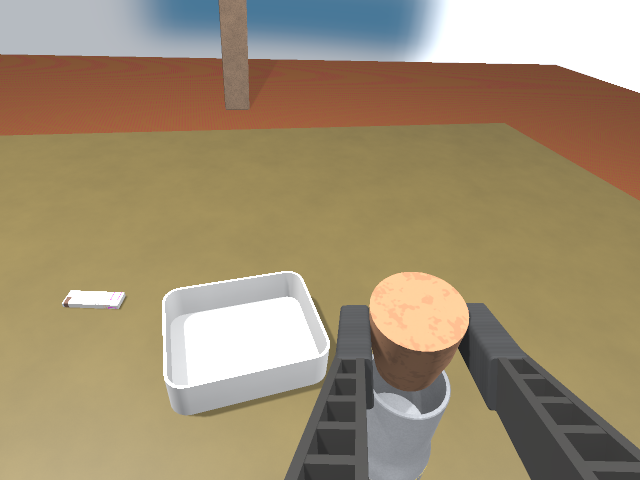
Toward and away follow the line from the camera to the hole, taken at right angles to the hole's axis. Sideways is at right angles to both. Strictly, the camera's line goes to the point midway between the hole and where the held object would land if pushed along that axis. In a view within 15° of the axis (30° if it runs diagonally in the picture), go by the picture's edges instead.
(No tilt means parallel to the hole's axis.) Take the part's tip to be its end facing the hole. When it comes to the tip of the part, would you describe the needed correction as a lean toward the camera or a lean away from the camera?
Toward

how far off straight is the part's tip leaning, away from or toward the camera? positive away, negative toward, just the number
+9.1°

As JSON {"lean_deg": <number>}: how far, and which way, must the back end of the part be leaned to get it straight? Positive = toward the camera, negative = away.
{"lean_deg": -9.1}

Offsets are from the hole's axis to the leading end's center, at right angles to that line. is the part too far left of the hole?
yes

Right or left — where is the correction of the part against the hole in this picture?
Right

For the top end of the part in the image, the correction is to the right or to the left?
right

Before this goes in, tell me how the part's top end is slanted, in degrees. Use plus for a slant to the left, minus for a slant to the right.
+2.4°

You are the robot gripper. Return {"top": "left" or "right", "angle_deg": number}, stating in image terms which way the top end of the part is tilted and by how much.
{"top": "left", "angle_deg": 2.4}
